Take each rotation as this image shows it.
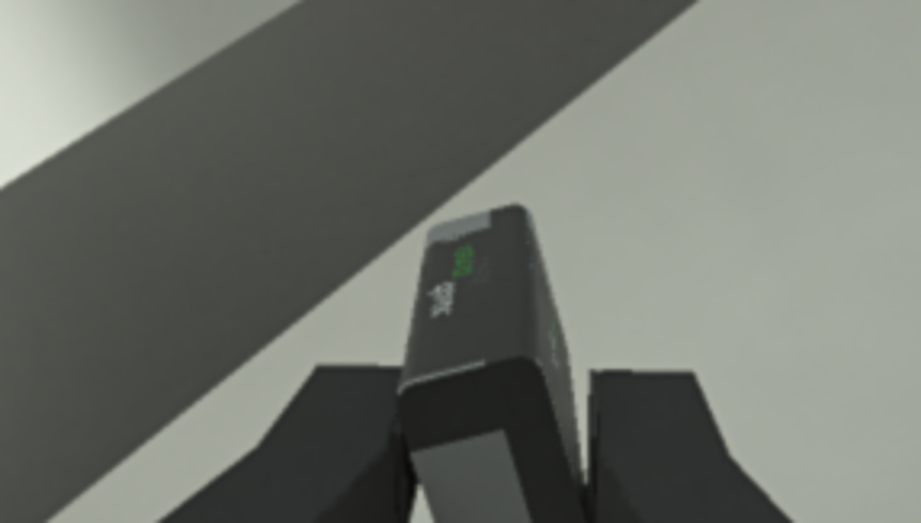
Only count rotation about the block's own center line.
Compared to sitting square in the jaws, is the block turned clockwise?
no
